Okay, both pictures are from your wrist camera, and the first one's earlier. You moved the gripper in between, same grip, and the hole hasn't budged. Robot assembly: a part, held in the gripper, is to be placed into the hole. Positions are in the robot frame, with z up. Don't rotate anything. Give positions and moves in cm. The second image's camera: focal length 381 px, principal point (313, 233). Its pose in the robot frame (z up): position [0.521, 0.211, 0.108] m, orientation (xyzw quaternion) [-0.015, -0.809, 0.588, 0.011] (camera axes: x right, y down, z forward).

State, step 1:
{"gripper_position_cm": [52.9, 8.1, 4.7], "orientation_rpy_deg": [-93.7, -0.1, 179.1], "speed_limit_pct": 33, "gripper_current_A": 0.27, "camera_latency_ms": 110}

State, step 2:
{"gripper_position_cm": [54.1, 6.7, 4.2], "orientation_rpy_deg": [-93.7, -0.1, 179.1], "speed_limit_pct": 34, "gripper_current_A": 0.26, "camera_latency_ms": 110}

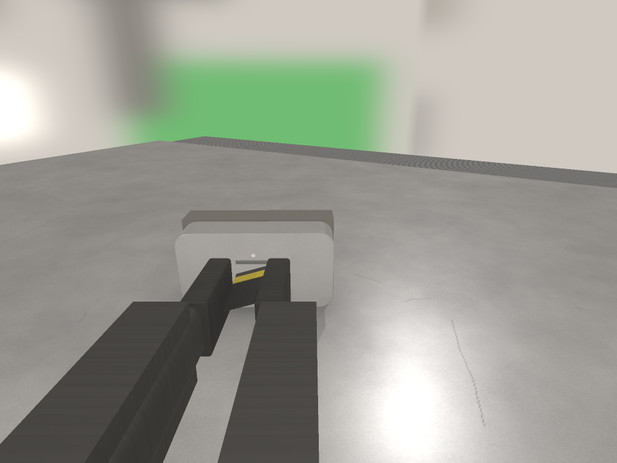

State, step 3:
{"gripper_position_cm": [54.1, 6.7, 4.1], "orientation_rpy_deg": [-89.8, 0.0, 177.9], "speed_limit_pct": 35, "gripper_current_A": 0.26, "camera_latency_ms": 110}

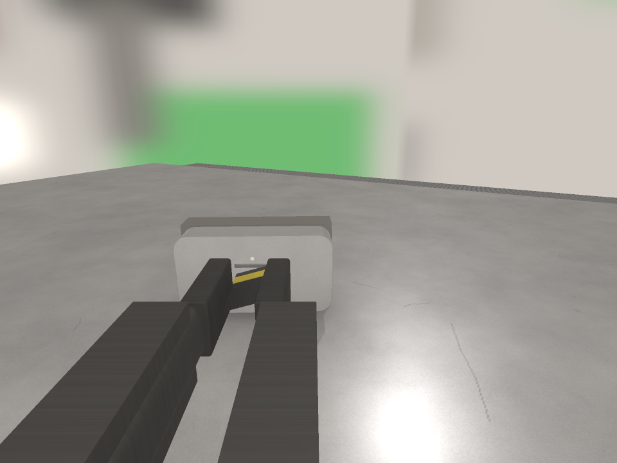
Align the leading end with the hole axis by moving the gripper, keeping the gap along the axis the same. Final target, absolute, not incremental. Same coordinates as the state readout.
[54.5, 6.7, 3.2]

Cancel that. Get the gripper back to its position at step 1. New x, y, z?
[52.9, 8.1, 4.7]

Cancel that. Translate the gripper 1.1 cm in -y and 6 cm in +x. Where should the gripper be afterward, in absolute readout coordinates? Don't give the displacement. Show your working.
Now at [54.1, 6.7, 4.1]
Move by [6.0, -1.1, 0.0]
x: 54.1 + 6.0 = 60.1
y: 6.7 - 1.1 = 5.6
z: 4.1 + 0.0 = 4.1
Answer: [60.1, 5.6, 4.1]
